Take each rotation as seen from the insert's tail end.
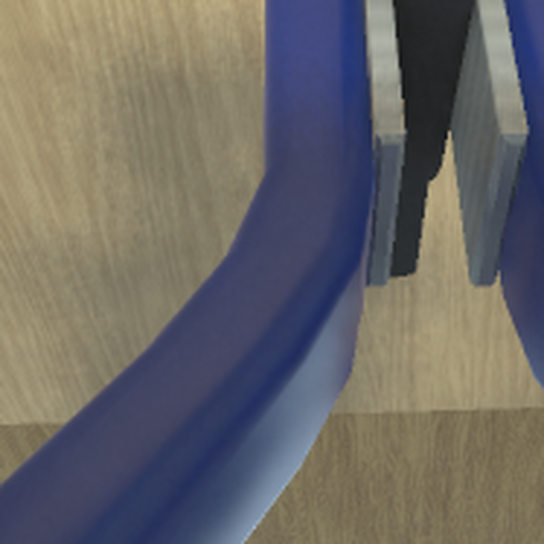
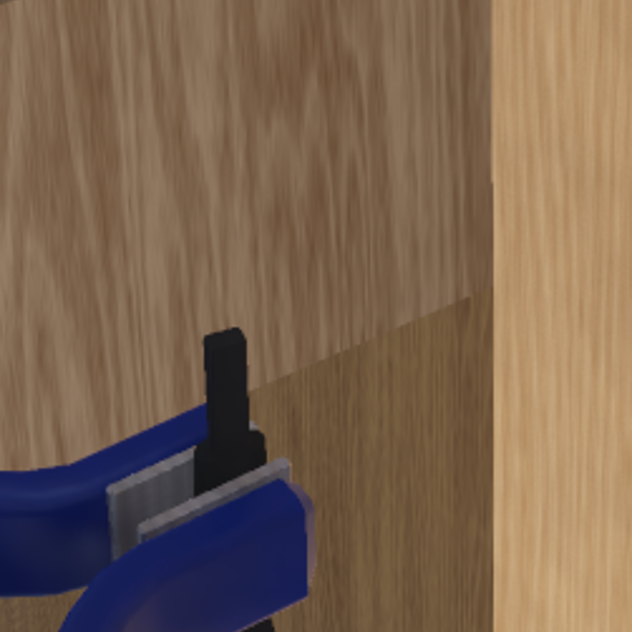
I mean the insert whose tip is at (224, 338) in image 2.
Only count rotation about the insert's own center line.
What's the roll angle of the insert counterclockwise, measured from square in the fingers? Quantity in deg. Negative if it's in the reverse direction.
12
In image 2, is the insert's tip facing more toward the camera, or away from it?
toward
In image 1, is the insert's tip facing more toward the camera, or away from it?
away
